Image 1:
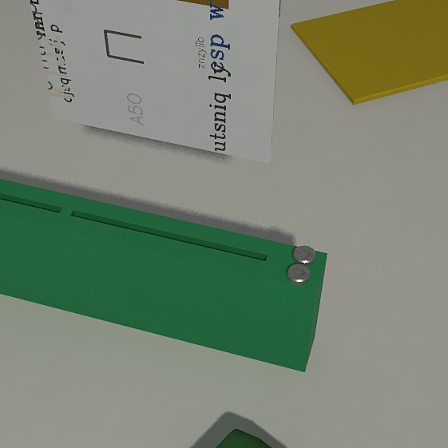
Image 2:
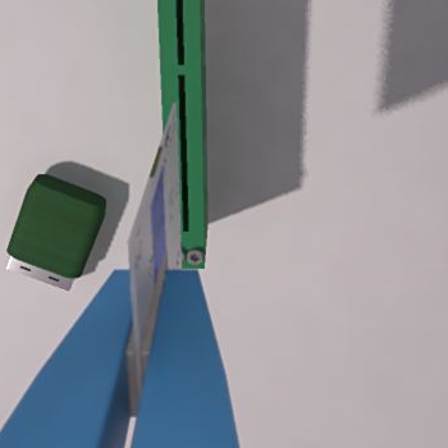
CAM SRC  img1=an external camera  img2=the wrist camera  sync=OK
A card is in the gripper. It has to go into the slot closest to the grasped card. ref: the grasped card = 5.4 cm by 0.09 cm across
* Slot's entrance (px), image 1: (166, 234)
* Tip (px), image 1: (160, 139)
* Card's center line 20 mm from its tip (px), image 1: (154, 69)
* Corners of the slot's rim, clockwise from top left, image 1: (74, 210), (266, 254), (264, 260), (71, 215)
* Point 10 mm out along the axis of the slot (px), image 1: (164, 209)
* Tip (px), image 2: (177, 194)
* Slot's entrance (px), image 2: (183, 156)
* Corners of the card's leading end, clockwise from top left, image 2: (173, 107), (176, 107), (182, 272), (179, 272)
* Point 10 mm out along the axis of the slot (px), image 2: (181, 167)
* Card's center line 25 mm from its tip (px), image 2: (170, 231)
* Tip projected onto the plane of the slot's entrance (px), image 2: (185, 157)
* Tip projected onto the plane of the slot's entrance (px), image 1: (167, 233)
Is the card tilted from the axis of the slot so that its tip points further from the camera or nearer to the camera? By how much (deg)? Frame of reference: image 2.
0°
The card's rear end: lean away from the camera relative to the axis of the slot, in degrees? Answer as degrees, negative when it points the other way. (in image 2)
0
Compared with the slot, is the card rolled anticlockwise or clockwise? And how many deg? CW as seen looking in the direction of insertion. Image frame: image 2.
0°
